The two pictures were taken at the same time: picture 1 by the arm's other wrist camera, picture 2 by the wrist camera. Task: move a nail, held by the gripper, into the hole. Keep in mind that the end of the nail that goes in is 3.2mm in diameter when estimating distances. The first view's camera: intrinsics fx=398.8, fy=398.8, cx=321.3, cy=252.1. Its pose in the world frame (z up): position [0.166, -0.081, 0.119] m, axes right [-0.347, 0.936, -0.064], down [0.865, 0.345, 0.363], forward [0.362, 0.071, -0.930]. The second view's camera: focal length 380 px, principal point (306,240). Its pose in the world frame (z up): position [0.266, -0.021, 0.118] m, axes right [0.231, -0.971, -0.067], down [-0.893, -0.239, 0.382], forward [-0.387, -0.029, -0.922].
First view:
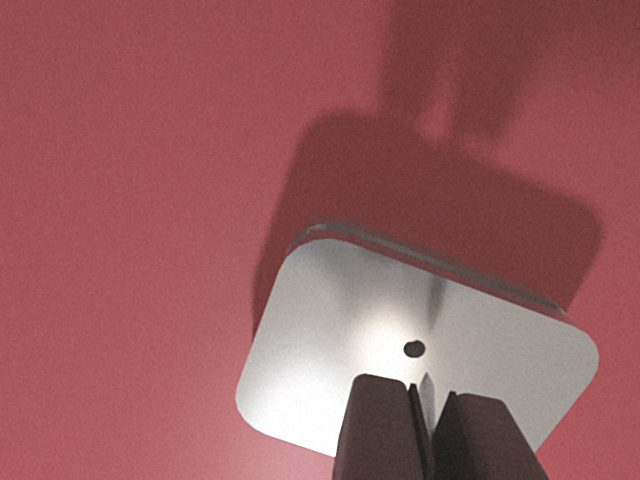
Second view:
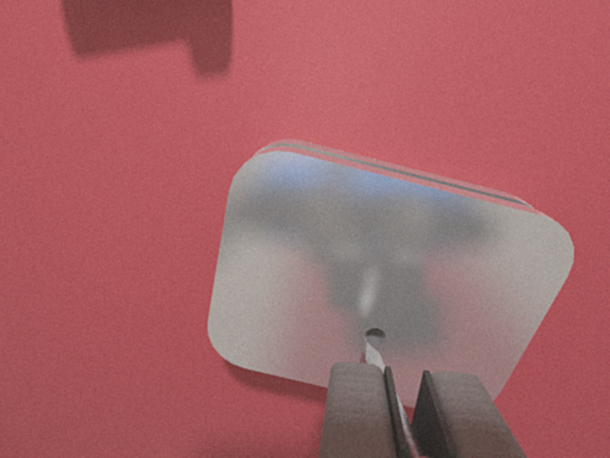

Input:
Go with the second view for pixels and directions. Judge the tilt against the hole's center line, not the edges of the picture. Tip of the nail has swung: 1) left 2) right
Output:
1

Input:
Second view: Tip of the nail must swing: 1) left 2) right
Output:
2

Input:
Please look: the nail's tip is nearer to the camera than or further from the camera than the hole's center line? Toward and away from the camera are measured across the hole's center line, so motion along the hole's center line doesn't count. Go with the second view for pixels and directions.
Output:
nearer

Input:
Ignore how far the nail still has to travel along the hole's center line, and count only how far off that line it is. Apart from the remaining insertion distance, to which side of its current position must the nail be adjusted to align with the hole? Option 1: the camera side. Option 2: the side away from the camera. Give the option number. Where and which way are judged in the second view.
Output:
2
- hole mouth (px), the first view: (414,349)
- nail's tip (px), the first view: (426,372)
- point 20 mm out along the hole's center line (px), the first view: (430,411)
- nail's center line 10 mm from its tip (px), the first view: (427,403)
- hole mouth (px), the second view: (375,337)
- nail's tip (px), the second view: (367,343)
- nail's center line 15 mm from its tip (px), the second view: (386,389)
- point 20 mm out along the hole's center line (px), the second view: (384,398)
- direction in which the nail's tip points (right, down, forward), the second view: [-0.10, -0.37, 0.93]
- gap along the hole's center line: 5.4 mm
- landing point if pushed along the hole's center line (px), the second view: (365,329)
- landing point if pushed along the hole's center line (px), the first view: (422,358)

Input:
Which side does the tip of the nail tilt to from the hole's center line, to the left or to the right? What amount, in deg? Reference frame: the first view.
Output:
right, 9°

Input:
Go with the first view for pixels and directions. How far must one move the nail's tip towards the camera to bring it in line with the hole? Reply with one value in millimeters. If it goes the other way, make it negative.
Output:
3.0

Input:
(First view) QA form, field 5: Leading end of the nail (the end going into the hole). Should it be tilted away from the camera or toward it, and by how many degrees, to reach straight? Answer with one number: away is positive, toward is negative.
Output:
-3°

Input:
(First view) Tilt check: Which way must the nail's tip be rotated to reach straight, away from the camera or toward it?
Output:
The tip must be rotated 3° toward the camera.
